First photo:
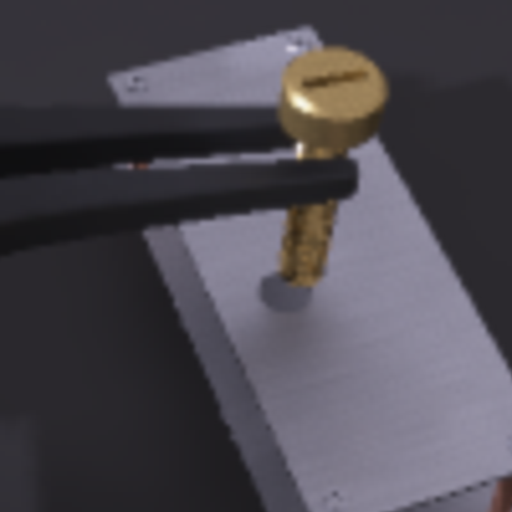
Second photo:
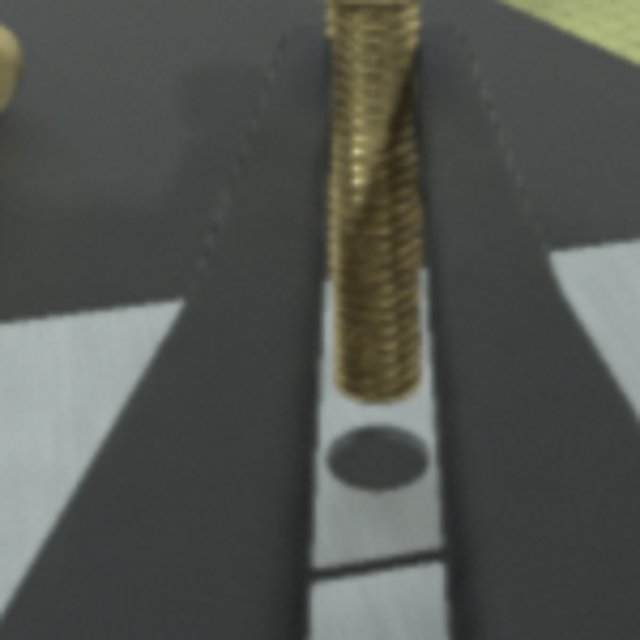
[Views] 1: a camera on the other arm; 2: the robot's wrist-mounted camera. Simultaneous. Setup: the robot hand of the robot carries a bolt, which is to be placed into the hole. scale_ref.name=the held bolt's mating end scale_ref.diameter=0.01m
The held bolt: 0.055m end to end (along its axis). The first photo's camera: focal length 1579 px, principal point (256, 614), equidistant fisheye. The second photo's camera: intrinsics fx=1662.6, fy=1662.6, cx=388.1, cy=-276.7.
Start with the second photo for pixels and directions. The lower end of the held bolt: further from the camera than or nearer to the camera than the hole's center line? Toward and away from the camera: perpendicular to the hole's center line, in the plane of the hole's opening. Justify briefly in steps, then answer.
The second photo: leading end at (377, 383), hole at (378, 457)
The first photo: leading end at (301, 270), hole at (285, 291)
Let g be the gap along the axis, d the offset away from the second photo's camera, and s the offset to the right in the second photo
s ≈ 0.0 mm
In the second photo it looks 7.4 mm out along the axis: 0.81 g + 0.58 d = 7.4
In the first photo it looks 2.9 mm across the axis (right is positive): 0.98 d + 0.2 s = 2.9
Solving: g = 7.0 mm, d = 3.0 mm
Final answer: Further

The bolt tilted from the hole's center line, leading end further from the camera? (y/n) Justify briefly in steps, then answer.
If it were straight, the bolt would be seen about 57° from end-on
It's seen about 60° from end-on
Its top leans 60 - 57 = 3° further from the camera, so its leading end points nearer to the camera
Final answer: No
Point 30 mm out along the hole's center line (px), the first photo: (291, 197)
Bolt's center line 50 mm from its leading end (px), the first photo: (332, 98)
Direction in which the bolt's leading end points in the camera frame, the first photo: [-0.09, 0.45, 0.89]
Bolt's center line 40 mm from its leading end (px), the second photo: (373, 27)
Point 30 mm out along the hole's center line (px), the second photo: (376, 201)
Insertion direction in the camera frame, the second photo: [0.01, 0.98, 0.20]
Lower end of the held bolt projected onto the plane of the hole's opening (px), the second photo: (378, 439)
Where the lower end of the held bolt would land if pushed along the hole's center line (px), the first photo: (299, 290)
